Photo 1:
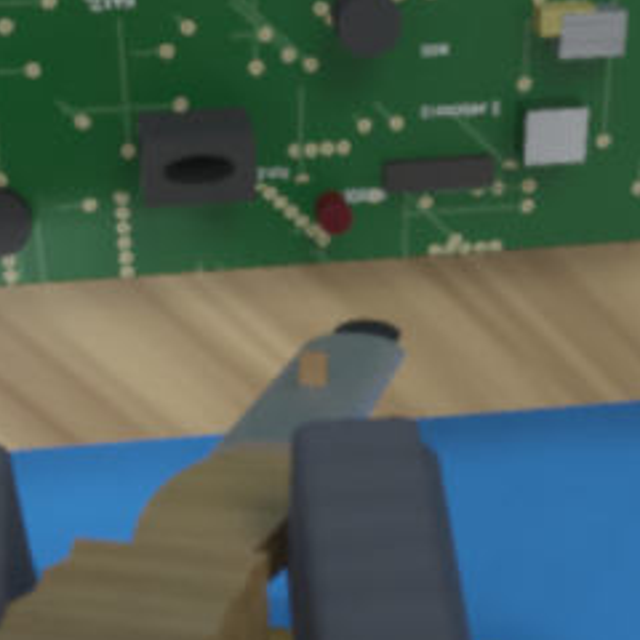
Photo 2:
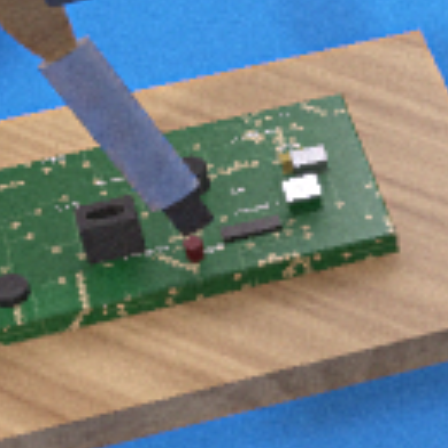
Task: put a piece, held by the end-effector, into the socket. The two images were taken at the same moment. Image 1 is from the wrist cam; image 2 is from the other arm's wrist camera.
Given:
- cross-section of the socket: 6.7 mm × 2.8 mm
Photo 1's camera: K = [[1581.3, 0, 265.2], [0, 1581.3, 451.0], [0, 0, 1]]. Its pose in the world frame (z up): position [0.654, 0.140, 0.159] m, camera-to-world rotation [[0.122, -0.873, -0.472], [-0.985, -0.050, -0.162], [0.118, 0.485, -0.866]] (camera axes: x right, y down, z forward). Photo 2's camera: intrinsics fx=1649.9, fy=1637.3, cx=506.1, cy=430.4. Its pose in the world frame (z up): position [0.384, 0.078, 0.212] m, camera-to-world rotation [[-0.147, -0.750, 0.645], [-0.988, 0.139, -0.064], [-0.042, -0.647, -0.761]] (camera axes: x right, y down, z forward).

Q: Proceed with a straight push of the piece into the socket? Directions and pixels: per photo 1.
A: No. Swing the piece's tail end 17 degrees to the right and 16 degrees further from the camera, pivoting on its tip. Shift the piece 10.0 mm to the left and 18.6 mm nearer to the camera. Then guide it straight in.
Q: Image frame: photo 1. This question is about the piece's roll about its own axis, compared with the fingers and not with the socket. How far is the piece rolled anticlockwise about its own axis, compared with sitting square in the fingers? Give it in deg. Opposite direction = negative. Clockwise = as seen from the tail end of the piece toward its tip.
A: -2
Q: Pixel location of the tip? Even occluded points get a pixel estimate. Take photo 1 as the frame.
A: x=368, y=331
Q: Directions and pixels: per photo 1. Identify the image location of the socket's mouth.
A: x=199, y=170
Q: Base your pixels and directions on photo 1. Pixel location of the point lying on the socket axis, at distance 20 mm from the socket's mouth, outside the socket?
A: x=219, y=254
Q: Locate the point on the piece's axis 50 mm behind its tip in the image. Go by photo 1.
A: x=222, y=526
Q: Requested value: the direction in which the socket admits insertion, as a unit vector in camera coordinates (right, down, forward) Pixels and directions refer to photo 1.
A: [-0.12, -0.49, 0.87]
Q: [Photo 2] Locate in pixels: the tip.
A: x=199, y=227
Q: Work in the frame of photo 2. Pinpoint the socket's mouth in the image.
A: x=105, y=212
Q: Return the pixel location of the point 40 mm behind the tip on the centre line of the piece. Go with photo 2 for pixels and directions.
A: x=54, y=40
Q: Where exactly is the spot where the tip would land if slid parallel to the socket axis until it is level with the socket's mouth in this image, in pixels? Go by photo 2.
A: x=204, y=248
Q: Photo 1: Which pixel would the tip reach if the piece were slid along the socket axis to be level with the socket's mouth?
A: x=359, y=310
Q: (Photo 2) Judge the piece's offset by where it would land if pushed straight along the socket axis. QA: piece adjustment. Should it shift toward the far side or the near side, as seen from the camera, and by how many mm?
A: Far side, 15.3 mm
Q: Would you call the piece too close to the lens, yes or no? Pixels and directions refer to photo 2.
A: Yes
